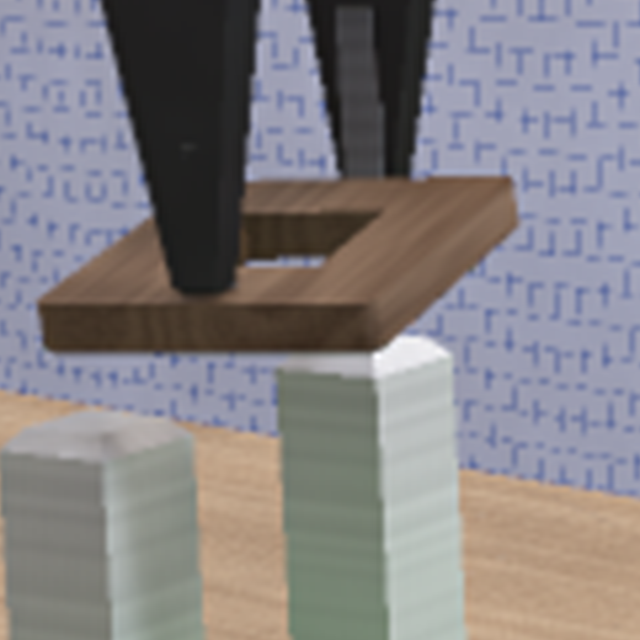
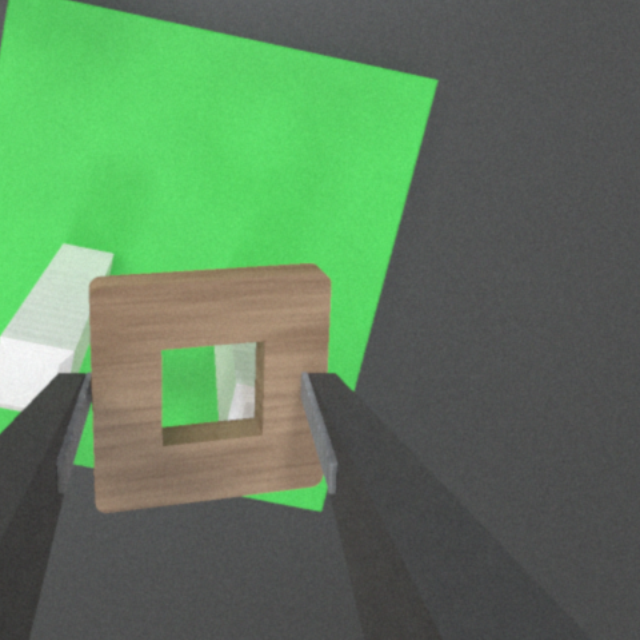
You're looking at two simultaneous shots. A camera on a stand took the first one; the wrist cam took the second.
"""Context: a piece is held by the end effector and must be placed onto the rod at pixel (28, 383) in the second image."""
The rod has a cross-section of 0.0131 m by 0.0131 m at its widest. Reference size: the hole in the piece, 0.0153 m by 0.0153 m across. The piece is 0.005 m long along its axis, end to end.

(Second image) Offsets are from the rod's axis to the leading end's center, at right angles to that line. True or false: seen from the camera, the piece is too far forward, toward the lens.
True

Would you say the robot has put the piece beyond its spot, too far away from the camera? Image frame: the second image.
No

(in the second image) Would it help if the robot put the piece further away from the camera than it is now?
Yes

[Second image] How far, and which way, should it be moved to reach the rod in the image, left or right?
28.0 mm left

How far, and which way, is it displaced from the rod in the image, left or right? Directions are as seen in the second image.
28.0 mm right

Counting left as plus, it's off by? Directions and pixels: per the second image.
-28.0 mm

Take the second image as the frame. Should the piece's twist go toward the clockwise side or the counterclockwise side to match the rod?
clockwise

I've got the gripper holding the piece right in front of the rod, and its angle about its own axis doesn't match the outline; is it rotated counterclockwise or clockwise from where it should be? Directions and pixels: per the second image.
It's rotated 12.0° counterclockwise from where it should be.

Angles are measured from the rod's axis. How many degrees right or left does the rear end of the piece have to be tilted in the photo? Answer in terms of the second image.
10.6° left.

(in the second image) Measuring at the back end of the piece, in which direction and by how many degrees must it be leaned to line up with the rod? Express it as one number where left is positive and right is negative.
+10.6°
